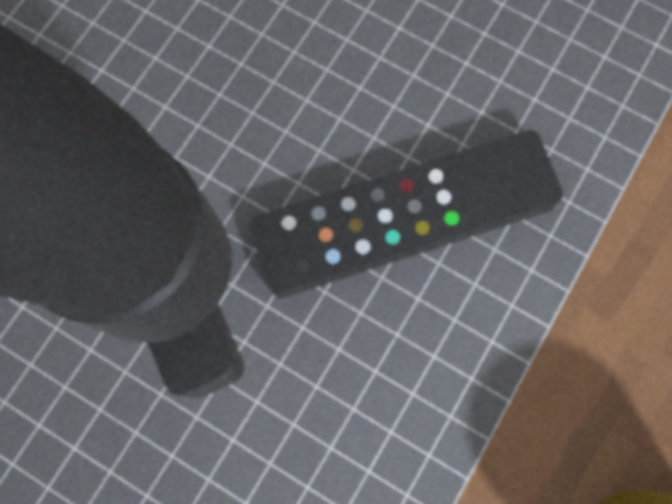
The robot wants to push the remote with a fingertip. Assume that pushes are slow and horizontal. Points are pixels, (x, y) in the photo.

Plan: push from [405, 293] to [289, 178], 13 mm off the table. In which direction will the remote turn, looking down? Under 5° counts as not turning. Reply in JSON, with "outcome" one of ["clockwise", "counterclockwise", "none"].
{"outcome": "clockwise"}
